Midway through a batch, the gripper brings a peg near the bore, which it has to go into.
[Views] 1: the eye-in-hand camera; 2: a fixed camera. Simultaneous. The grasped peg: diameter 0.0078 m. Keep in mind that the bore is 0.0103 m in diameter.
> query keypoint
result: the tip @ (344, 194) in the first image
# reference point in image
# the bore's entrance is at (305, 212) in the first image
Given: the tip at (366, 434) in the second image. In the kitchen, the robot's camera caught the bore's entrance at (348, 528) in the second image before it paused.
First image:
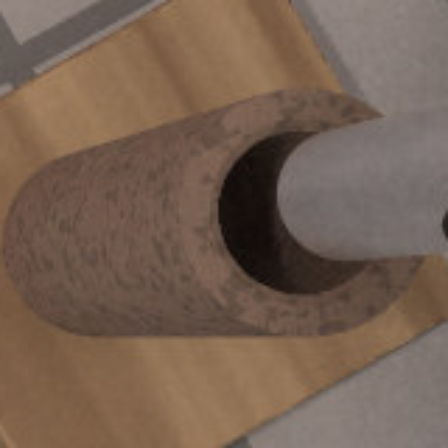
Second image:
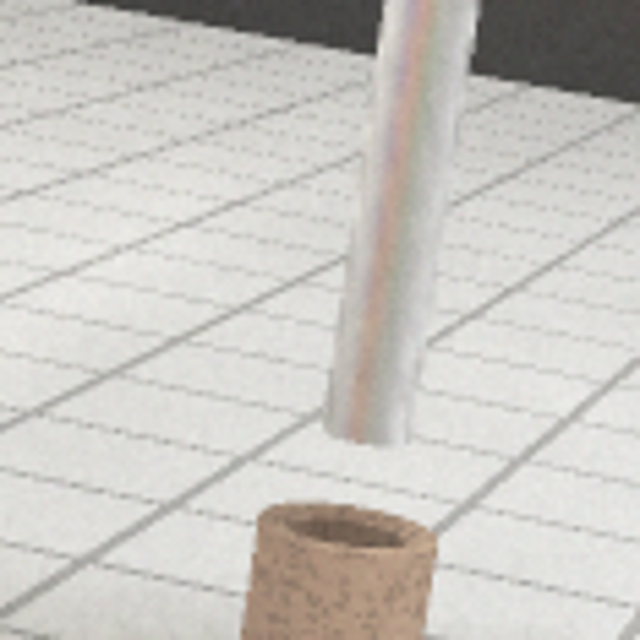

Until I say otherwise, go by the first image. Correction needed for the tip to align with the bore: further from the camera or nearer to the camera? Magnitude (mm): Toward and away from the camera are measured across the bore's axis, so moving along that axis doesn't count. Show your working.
The first image: tip at (344, 194), bore at (305, 212)
The second image: tip at (366, 434), bore at (348, 528)
Let g be the gap along the axis, d the offset away from the first image's camera, and s the offset downward in the first image
s ≈ -0.7 mm
In the first image it looks 2.2 mm out along the axis: 0.35 g + 0.94 d + 0.01 s = 2.2
In the second image it looks 8.1 mm out along the axis: 0.97 g + 0.15 d + 0.22 s = 8.1
Solving: g = 8.6 mm, d = -0.9 mm
Answer: 0.9 mm further
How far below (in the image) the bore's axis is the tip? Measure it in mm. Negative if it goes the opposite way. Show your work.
Tip at (344, 194), bore at (305, 212)
Gap along the axis ≈ 8.7 mm
Pushed straight in, it lands at (290, 203)
Its miss has a component of 10.7 px toward the top of the picture
Scale that way ≈ 16.03 px/mm
Offset = 10.7 / 16.03 = 0.7 mm
Answer: -0.7
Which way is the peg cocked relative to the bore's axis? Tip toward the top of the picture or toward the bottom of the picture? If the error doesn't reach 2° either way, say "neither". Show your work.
Tip at (344, 194)
10 mm back along its center line: (415, 183)
If it were straight, that would be at (415, 183)
The difference has a component of 0.0 px toward the bottom of the picture
At about 18.49 px/mm, that's 0.0 / 18.49 = 0.0 mm
Its back end leans asin(0.0 / 10) = 0° that way
Answer: neither
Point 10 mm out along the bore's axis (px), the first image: (368, 202)
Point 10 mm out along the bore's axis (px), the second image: (365, 416)
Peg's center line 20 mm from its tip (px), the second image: (400, 206)
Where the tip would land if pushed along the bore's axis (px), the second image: (351, 531)
